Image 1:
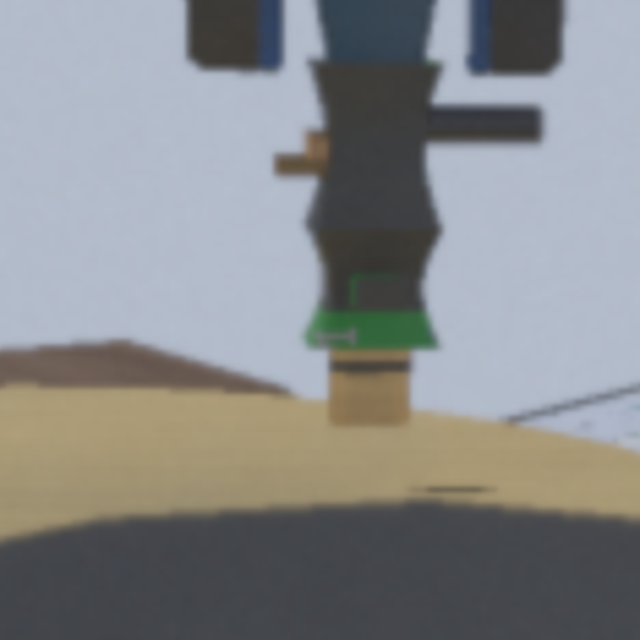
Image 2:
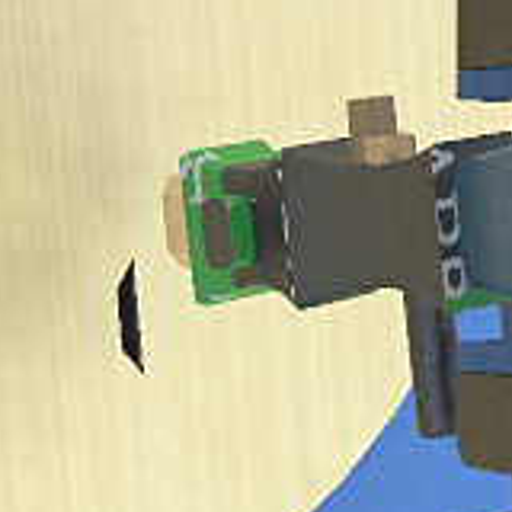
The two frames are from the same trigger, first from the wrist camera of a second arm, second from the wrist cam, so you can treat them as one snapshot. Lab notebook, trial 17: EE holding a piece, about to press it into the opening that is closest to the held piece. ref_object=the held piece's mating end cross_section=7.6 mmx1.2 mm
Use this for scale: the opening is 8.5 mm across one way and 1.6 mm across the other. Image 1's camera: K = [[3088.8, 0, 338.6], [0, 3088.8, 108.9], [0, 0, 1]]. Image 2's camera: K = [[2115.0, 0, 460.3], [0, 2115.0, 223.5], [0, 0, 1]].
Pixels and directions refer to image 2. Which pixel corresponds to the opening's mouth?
[128, 318]
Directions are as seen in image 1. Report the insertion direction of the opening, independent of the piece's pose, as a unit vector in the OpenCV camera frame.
[-0.01, 1.00, 0.08]
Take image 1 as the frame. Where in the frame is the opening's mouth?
[455, 489]
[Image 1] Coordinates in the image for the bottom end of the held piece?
[370, 425]
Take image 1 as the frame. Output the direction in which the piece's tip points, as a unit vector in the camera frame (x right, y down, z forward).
[-0.01, 1.00, 0.06]
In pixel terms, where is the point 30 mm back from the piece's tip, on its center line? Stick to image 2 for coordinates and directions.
[447, 221]
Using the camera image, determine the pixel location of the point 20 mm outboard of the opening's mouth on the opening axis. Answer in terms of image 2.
[295, 326]
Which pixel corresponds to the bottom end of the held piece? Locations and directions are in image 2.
[169, 222]
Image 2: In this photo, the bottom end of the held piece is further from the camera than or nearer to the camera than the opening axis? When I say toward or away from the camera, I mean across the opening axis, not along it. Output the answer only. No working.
Nearer
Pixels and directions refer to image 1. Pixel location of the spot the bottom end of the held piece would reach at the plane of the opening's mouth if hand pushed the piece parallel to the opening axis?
[369, 488]
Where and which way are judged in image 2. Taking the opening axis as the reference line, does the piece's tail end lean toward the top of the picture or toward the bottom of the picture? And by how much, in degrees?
0 degrees
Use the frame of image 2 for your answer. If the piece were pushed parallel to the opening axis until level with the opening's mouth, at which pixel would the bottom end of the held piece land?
[124, 222]
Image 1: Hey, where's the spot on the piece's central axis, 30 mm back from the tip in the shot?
[374, 95]
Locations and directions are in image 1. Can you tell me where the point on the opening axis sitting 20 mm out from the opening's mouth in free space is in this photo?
[458, 270]
